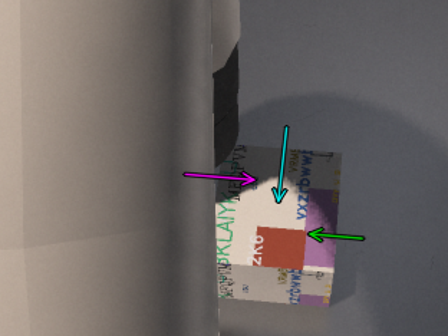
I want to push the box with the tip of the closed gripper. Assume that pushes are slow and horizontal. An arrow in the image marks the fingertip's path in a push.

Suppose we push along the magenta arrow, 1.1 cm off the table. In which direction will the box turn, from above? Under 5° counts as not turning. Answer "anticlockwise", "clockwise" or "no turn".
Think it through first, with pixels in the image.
The push goes from (185, 174) to (253, 179).
In the image, it goes mostly right.
The center of mass is at (275, 224). Projected to the push's height, it's at (275, 233).
The push's line passes above the center of mass.
Pushing right, above the center of mass, turns it clockwise.
Answer: clockwise
